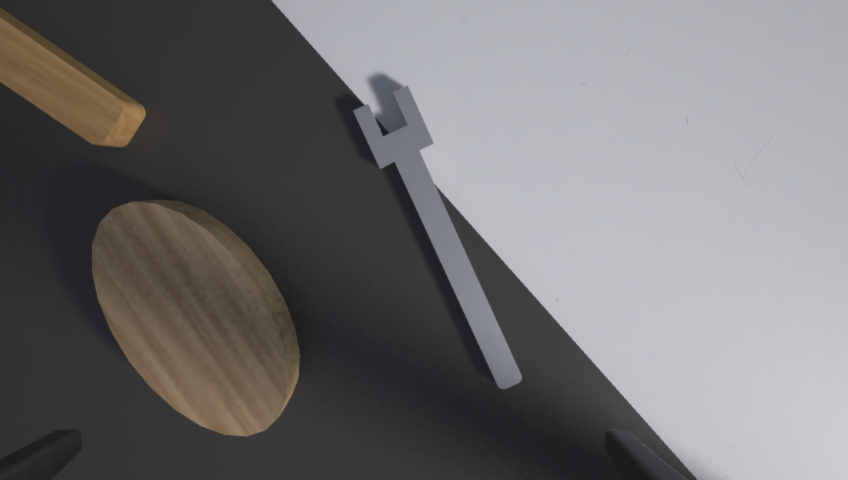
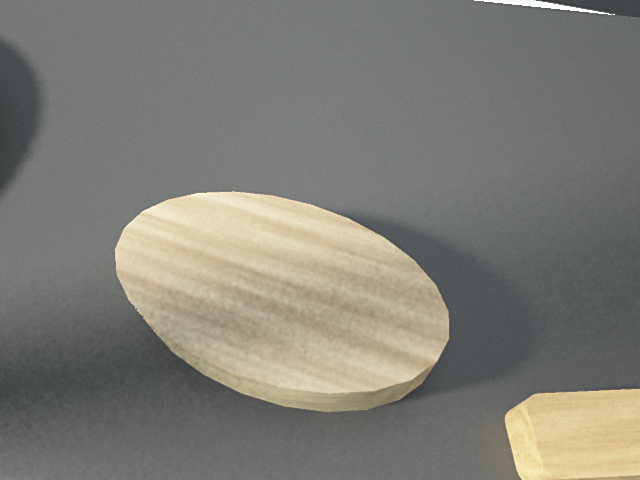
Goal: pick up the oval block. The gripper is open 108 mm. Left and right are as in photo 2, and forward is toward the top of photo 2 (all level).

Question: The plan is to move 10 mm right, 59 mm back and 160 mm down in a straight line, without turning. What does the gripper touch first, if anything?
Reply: Nothing
